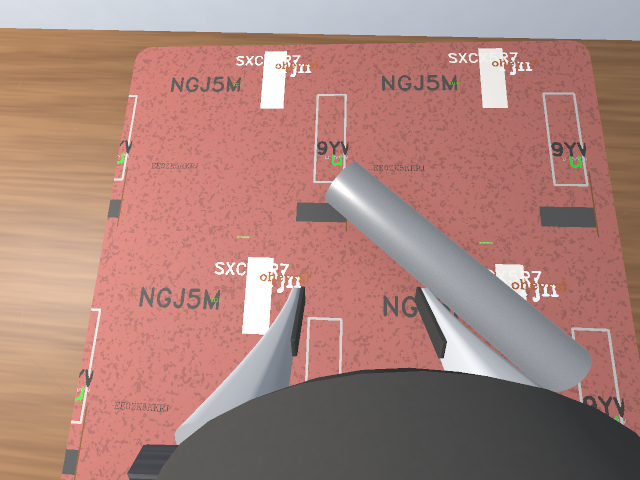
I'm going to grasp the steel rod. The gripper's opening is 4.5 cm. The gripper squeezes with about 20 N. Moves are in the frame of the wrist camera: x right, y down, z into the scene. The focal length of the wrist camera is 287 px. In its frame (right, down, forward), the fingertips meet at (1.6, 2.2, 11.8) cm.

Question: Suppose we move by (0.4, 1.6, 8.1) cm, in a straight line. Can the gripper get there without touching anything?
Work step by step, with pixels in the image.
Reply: Path of the gripper's tip: (359, 293) to (349, 294)
Height above the table: 13.4 cm to 5.1 cm
Nothing is in the way.
Answer: Yes.
